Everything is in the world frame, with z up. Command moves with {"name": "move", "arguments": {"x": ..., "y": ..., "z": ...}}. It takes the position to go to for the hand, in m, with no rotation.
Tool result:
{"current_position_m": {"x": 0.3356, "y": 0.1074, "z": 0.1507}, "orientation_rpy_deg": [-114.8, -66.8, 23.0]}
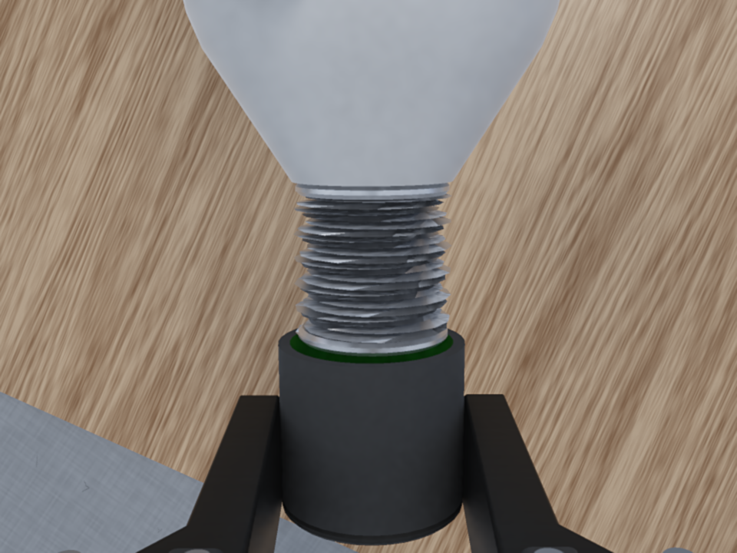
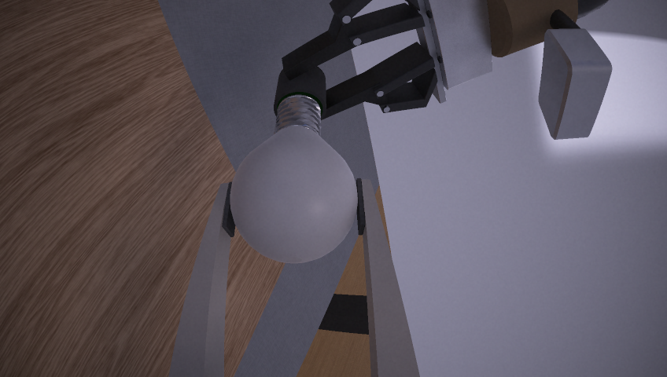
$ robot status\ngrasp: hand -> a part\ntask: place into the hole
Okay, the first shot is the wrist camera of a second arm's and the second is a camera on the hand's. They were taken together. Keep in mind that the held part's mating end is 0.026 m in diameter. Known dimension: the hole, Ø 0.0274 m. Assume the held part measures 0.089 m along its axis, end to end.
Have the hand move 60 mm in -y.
{"name": "move", "arguments": {"x": 0.3356, "y": 0.0474, "z": 0.1507}}
